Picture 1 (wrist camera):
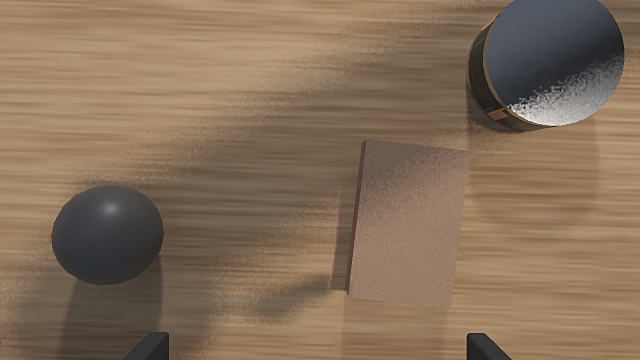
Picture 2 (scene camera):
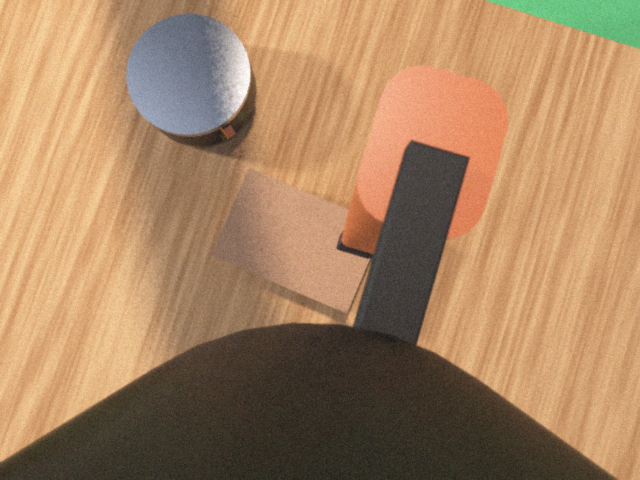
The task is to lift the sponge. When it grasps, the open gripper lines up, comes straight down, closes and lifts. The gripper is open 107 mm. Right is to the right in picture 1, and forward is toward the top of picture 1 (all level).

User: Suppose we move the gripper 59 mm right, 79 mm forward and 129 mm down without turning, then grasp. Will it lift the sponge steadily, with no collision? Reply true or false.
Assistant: true

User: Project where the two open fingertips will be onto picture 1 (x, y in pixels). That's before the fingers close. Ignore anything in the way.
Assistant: [326, 151] and [485, 152]

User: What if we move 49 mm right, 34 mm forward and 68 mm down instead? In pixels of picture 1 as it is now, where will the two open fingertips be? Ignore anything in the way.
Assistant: [309, 231] and [513, 232]

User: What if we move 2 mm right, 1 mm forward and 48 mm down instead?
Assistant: [211, 305] and [435, 306]

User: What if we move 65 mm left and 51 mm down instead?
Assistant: [74, 305] and [294, 306]

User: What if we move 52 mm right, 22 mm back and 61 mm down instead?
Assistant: [315, 342] and [525, 343]

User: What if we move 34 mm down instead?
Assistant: [197, 318] and [438, 318]

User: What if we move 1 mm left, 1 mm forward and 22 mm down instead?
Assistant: [186, 326] and [444, 327]

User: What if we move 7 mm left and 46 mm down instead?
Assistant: [190, 309] and [416, 310]

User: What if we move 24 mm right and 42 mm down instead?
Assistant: [254, 312] and [485, 312]
